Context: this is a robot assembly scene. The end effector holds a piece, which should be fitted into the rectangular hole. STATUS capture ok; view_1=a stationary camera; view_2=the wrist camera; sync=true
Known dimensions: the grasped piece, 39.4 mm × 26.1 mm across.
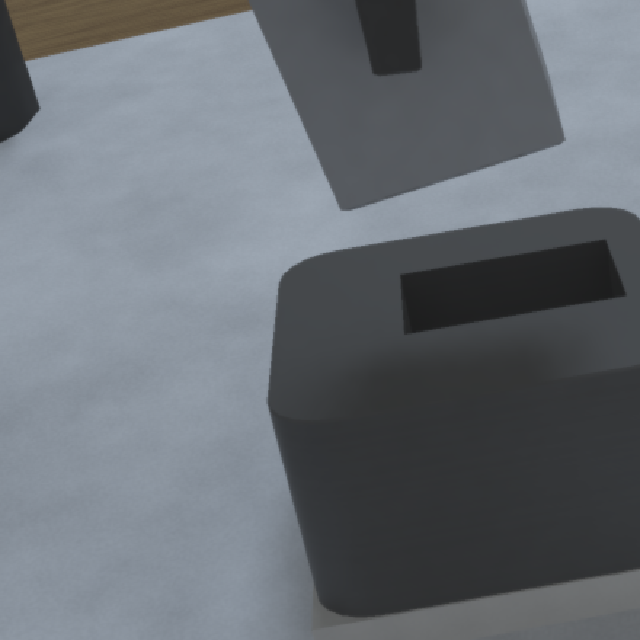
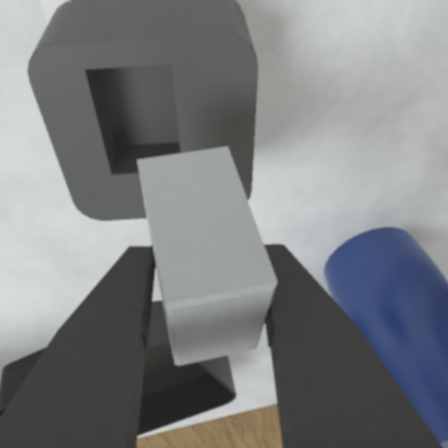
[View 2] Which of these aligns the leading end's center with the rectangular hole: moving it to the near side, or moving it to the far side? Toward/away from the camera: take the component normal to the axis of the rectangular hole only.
near side
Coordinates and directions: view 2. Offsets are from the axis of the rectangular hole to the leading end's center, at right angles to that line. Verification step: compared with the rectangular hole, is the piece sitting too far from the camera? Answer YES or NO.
YES
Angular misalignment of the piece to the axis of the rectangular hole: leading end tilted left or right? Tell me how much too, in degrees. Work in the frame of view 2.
11° left
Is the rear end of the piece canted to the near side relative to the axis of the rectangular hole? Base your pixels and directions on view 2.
no
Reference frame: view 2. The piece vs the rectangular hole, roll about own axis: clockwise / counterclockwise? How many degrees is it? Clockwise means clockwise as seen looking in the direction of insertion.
2° clockwise
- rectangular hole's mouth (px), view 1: (509, 284)
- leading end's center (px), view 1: (449, 144)
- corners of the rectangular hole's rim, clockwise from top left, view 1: (400, 274), (605, 239), (627, 295), (404, 334)
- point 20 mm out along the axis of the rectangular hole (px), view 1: (493, 187)
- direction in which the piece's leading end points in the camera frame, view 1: [0.27, 0.73, 0.63]
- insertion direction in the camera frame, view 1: [0.13, 0.86, 0.49]
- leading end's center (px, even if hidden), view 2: (184, 197)
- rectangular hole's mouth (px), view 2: (138, 125)
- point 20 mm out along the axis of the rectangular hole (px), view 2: (135, 156)
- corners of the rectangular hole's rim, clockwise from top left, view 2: (84, 69), (171, 64), (182, 170), (111, 174)
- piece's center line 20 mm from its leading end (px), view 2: (197, 246)
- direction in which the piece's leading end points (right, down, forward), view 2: [-0.23, -0.83, 0.51]
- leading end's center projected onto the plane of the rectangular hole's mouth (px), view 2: (182, 138)
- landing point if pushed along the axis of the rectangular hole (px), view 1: (482, 324)
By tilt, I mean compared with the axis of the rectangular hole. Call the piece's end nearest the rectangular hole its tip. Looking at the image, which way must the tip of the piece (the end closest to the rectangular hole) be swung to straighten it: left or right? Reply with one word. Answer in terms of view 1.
left
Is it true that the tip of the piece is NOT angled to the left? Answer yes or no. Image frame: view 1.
yes
